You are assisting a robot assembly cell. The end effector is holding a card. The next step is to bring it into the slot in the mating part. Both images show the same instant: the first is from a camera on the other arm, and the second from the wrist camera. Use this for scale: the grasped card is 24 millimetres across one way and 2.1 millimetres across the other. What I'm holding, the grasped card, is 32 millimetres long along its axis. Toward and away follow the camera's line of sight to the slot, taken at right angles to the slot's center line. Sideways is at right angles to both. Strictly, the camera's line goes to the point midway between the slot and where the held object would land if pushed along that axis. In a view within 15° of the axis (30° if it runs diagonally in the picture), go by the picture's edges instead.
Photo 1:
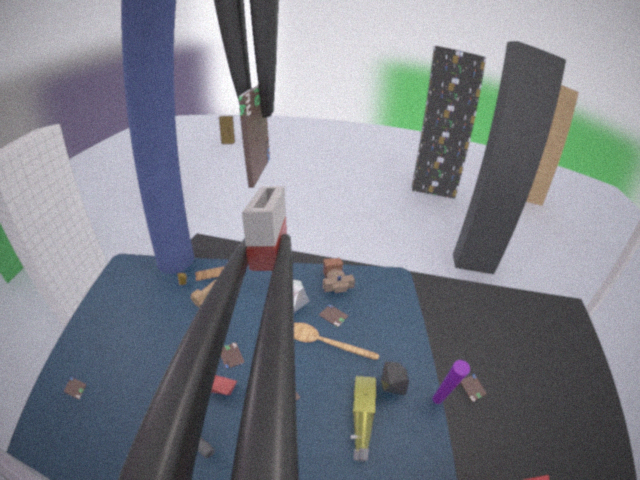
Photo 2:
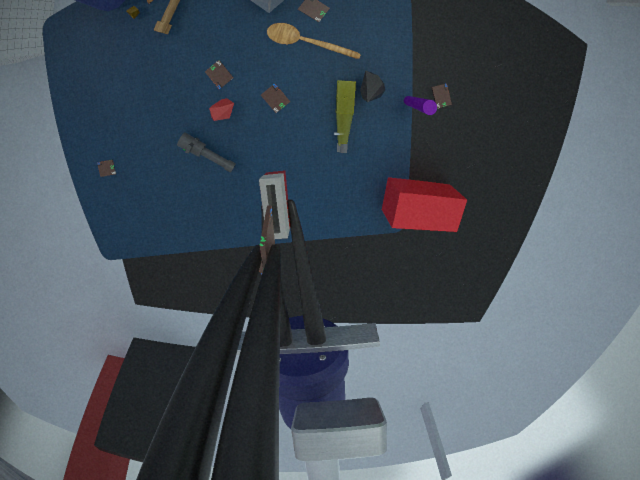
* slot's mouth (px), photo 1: (265, 196)
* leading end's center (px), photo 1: (260, 172)
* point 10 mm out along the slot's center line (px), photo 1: (263, 172)
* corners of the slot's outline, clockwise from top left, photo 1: (266, 188), (276, 187), (264, 207), (252, 208)
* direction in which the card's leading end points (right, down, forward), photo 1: [-0.03, 0.75, 0.66]
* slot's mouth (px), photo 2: (273, 209)
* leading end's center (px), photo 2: (271, 226)
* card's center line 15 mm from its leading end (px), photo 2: (268, 244)
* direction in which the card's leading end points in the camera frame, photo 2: [-0.08, -0.59, 0.80]
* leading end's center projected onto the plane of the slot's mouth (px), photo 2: (274, 219)
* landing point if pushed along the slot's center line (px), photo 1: (262, 201)
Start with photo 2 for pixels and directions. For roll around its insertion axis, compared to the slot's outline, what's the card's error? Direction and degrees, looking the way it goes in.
Clockwise 4°
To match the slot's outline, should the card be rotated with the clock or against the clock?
against
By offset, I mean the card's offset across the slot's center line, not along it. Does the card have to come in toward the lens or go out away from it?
in
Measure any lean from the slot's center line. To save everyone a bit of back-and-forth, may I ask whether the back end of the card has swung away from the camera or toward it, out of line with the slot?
Away
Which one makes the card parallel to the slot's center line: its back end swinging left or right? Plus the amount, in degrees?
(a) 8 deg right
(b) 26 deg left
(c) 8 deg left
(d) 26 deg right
c
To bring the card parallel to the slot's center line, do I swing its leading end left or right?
right
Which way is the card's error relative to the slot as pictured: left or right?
Right
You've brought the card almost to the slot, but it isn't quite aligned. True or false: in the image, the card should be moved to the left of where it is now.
True
